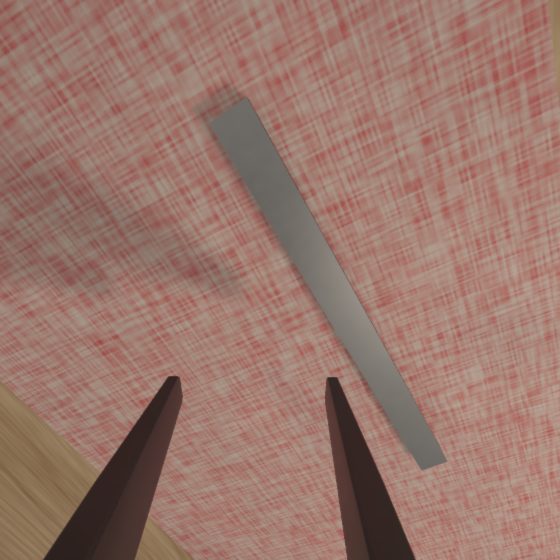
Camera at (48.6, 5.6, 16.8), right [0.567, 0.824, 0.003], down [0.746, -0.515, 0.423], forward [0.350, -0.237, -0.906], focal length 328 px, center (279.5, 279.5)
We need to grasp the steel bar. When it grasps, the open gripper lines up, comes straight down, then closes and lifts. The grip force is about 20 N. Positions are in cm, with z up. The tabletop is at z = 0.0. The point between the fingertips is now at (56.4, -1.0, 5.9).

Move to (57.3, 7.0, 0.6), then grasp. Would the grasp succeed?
No.

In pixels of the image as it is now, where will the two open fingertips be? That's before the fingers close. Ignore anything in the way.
(334, 259) and (451, 260)
